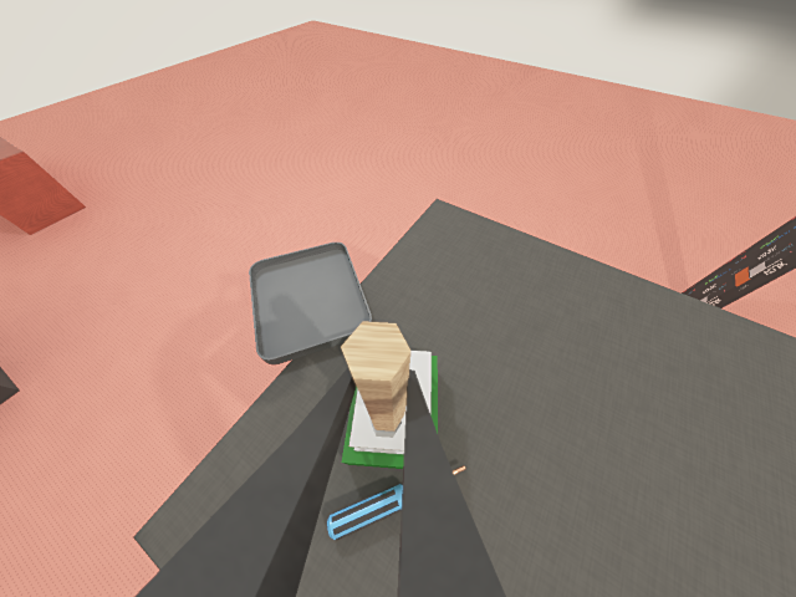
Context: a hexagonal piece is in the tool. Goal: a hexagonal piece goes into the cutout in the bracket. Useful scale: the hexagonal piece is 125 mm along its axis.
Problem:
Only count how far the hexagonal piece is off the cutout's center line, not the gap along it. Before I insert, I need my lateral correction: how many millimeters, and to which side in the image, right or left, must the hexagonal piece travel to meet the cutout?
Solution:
1.9 mm, left
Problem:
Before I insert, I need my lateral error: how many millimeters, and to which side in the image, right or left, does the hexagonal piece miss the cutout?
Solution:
1.9 mm, right
